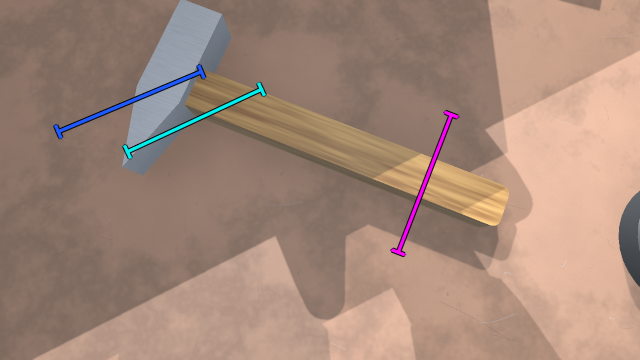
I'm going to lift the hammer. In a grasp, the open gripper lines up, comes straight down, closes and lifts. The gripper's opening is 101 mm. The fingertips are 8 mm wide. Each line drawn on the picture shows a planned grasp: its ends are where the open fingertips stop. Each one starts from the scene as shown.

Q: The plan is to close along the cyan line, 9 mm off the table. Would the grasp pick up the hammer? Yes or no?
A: No

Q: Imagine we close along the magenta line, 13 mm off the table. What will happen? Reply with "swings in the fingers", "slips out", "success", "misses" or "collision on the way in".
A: swings in the fingers
